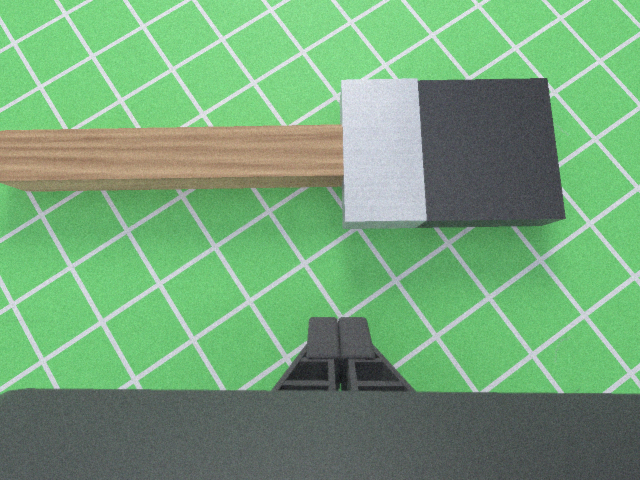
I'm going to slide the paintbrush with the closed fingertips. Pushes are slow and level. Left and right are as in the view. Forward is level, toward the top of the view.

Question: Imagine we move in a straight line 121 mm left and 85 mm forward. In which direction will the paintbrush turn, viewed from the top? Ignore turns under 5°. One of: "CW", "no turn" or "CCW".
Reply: CW

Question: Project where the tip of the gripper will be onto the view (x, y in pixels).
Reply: [8, 97]

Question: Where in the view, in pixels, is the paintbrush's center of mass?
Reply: [332, 156]
